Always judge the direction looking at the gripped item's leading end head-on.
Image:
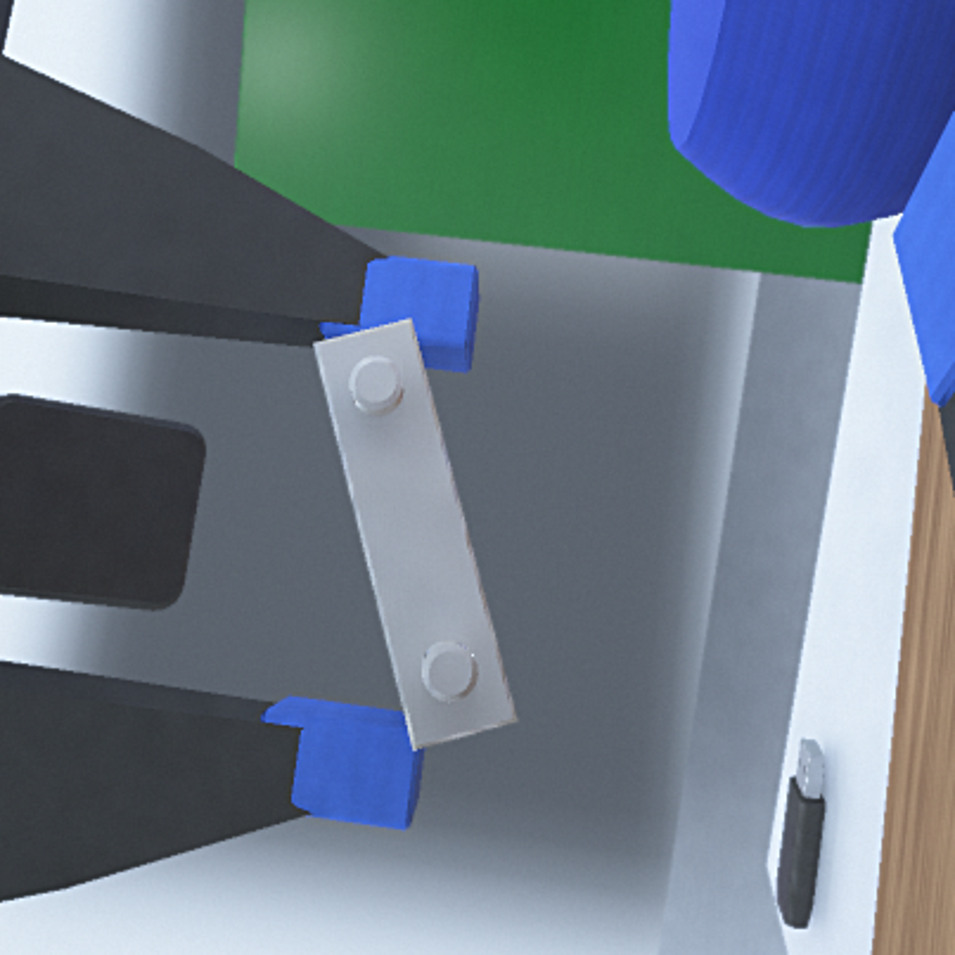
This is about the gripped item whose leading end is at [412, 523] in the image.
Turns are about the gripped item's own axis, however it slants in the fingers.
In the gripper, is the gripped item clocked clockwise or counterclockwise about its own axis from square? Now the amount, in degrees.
counterclockwise, 22°
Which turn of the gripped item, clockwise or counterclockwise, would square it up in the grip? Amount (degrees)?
clockwise, 22°
